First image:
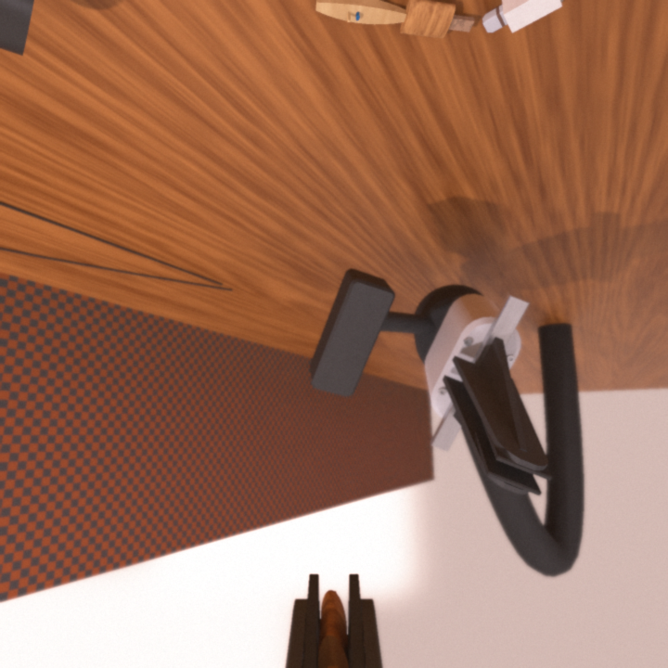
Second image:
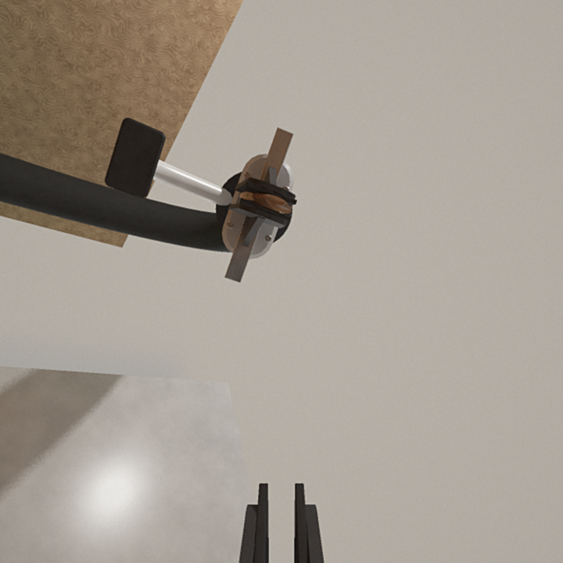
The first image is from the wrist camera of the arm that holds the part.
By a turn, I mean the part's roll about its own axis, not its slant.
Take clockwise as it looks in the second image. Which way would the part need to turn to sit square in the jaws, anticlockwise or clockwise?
Anticlockwise
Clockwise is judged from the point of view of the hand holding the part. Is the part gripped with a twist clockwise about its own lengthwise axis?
No
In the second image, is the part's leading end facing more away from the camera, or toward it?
Toward
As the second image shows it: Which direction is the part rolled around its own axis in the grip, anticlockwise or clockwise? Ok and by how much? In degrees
7 degrees clockwise
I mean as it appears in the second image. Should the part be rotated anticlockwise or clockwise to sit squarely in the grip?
Anticlockwise
